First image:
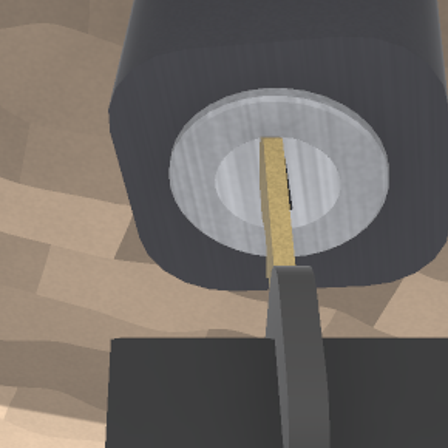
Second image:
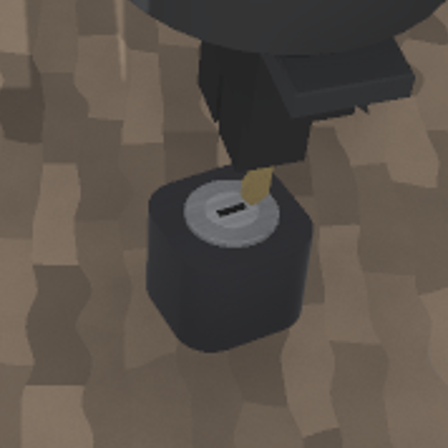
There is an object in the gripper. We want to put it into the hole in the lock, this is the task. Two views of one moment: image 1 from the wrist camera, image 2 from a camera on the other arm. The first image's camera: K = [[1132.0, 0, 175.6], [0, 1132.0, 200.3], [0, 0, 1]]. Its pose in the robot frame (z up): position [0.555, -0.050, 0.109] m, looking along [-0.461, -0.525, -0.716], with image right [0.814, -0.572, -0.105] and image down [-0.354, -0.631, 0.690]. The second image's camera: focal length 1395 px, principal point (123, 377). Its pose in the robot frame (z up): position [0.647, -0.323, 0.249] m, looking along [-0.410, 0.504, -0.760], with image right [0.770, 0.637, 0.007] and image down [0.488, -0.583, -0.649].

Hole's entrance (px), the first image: (277, 184)
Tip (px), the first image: (269, 144)
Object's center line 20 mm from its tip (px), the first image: (282, 297)
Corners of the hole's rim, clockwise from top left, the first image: (261, 158), (285, 156), (292, 209), (270, 210)
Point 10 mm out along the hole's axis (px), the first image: (273, 254)
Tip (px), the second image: (252, 201)
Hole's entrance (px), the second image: (231, 209)
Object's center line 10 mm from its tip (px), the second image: (256, 173)
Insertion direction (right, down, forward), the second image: [-0.01, 0.65, 0.76]
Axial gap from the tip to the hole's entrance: 0 mm
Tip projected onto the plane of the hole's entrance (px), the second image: (252, 202)
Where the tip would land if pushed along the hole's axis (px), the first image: (269, 142)

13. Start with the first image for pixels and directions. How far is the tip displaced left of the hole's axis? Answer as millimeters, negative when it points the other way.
1

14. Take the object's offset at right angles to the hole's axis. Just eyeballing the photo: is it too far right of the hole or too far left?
It's too far left.

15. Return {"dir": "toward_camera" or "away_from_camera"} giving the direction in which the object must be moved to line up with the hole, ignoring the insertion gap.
{"dir": "away_from_camera"}

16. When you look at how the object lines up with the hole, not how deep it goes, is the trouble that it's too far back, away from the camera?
No

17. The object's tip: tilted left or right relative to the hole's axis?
Left

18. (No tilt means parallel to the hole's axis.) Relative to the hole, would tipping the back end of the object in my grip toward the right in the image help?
No

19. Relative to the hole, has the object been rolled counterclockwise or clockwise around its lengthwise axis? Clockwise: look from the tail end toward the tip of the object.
Clockwise

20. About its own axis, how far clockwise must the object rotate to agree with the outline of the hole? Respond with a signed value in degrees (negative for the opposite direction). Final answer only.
-10.1

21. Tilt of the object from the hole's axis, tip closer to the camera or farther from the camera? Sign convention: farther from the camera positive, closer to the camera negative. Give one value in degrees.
-0.7

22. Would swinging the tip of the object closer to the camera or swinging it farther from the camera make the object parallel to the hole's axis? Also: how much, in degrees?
0.7° farther
